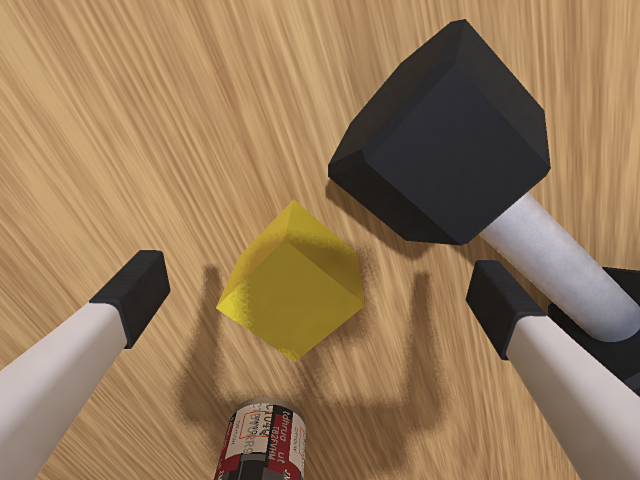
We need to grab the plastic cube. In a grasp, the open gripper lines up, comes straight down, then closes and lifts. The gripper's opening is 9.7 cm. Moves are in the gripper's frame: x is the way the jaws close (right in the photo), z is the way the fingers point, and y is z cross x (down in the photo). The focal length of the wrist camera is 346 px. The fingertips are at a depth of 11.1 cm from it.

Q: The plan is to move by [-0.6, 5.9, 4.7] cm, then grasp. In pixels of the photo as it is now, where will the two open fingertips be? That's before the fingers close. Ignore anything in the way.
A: [211, 320] and [398, 325]

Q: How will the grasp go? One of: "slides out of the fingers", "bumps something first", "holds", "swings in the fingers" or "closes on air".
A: slides out of the fingers

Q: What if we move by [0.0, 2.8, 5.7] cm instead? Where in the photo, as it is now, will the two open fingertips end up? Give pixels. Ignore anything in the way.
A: [223, 258] and [415, 263]

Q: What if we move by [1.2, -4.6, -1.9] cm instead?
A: [149, 136] and [607, 150]

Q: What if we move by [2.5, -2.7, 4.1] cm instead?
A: [262, 159] and [508, 166]

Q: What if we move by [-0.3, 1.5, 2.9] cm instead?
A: [195, 265] and [428, 272]

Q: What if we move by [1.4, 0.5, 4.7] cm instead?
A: [242, 226] and [458, 233]

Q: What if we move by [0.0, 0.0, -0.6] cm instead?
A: [160, 281] and [476, 290]
